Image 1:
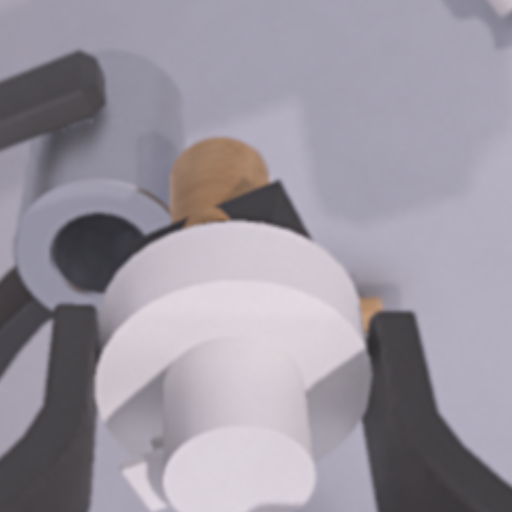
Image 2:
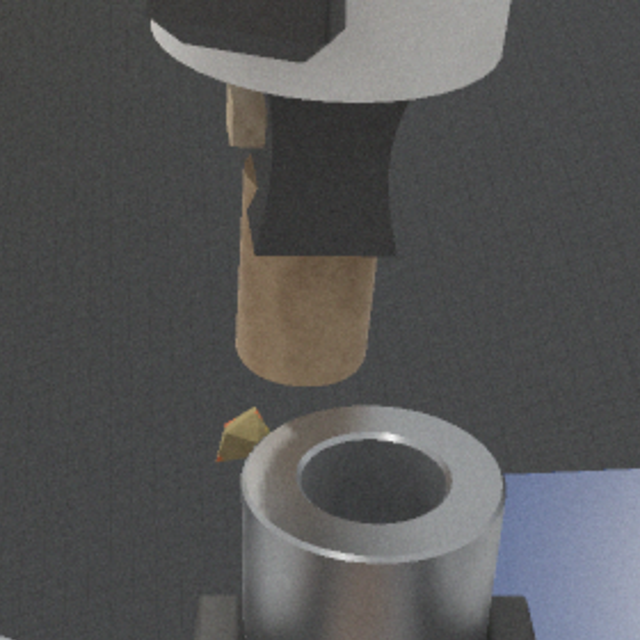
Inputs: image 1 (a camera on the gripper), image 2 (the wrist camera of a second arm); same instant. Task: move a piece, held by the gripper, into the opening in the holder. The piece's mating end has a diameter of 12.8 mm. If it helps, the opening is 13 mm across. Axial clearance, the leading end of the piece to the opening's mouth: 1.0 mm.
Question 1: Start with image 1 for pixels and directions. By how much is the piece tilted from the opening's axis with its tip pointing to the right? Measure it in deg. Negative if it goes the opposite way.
-1
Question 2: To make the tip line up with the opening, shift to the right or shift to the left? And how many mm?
left, 16 mm
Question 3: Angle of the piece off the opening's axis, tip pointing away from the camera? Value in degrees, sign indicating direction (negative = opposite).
-3
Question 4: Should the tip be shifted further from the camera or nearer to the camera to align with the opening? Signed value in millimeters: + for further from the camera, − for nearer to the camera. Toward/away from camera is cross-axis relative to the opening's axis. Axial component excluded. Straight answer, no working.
13
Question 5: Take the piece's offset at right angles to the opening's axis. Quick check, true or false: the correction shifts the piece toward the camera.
False
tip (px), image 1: (219, 177)
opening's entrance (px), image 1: (100, 256)
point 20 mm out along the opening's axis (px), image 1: (93, 345)
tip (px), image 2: (300, 352)
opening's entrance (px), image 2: (373, 476)
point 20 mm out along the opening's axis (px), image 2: (387, 269)
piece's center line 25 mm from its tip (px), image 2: (321, 99)
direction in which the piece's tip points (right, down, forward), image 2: [-0.06, 0.72, 0.70]
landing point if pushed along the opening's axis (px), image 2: (300, 361)
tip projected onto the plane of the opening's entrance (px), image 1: (219, 173)
